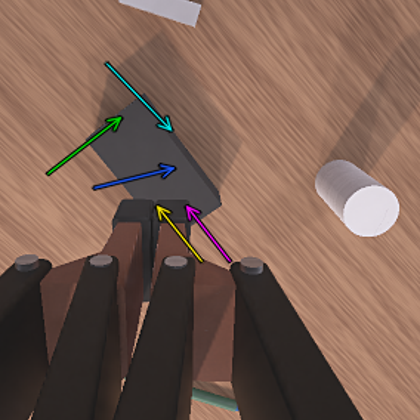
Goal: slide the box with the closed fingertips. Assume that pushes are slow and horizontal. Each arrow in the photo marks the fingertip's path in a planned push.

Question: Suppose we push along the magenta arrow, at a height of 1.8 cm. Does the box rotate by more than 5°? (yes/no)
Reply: no
